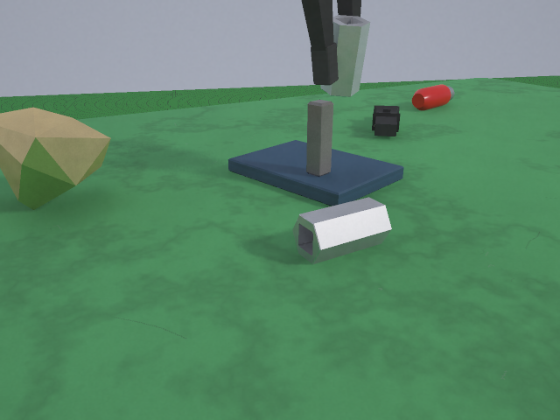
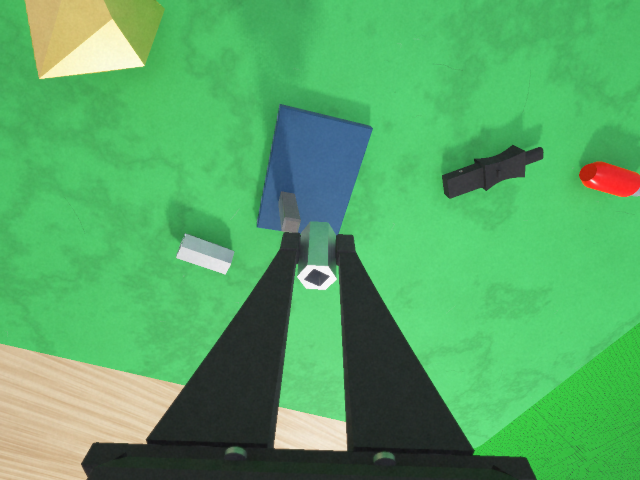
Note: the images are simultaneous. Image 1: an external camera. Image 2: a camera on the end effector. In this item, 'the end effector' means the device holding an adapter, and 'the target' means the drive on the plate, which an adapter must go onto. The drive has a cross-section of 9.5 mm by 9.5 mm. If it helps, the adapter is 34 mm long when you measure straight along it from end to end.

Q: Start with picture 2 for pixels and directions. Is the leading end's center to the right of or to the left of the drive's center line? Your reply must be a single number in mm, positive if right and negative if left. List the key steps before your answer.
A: Leading end at (318, 233), drive at (291, 226)
Gap along the axis ≈ 3.7 mm
Pushed straight on, it lands at (317, 229)
Its miss has a component of 24.9 px right
Scale that way ≈ 1.75 px/mm
Offset = 24.9 / 1.75 = 14.2 mm
Answer: 14.2
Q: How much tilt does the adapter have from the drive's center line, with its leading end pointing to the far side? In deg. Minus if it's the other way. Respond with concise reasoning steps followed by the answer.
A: If it were straight, the adapter would be seen about 32° from end-on
It's seen about 41° from end-on
Its rear end leans 41 - 32 = 9° to the far side, so its leading end points to the near side
Answer: -9
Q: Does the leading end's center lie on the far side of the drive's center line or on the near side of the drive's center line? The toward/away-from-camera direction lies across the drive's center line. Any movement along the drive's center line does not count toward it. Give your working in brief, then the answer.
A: Picture 2: leading end at (318, 233), drive at (291, 226)
Picture 1: leading end at (339, 89), drive at (320, 101)
Let g be the gap along the axis, d the offset away from picture 2's camera, and s the offset to the right in picture 2
s ≈ 14.2 mm
In picture 2 it looks 6.2 mm out along the axis: 0.5 g + 0.87 d - 0.06 s = 6.2
In picture 1 it looks 5.8 mm out along the axis: 0.98 g - 0.05 d + 0.18 s = 5.8
Solving: g = 3.6 mm, d = 6.0 mm
Answer: Far side
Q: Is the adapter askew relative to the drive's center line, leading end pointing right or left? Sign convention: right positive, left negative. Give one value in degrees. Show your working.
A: Leading end at (318, 233)
30 mm back along its center line: (317, 271)
If it were straight, that would be at (327, 263)
The difference has a component of 11.7 px left
At about 2.0 px/mm, that's 11.7 / 2.0 = 5.8 mm
Its rear end leans asin(5.8 / 30) = 11° that way, so its leading end points right
Answer: 11
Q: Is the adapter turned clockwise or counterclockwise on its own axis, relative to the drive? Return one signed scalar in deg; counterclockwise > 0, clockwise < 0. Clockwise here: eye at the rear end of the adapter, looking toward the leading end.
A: -18
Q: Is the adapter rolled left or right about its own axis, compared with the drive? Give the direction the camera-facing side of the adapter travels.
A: Right
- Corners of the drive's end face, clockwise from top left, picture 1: (309, 101), (319, 99), (332, 101), (321, 103)
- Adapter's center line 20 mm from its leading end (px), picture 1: (345, 50)
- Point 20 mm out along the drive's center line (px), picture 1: (322, 59)
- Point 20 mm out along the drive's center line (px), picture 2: (294, 245)
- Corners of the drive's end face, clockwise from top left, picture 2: (285, 219), (299, 221), (296, 233), (283, 231)
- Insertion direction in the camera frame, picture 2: [-0.15, -0.52, 0.84]
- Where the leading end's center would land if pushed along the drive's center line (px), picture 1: (339, 97)
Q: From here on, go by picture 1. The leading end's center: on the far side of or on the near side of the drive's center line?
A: Far side
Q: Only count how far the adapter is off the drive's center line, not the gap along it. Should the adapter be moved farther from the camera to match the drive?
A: No
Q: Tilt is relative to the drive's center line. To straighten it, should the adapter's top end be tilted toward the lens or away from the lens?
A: Away from the lens, 13 degrees.
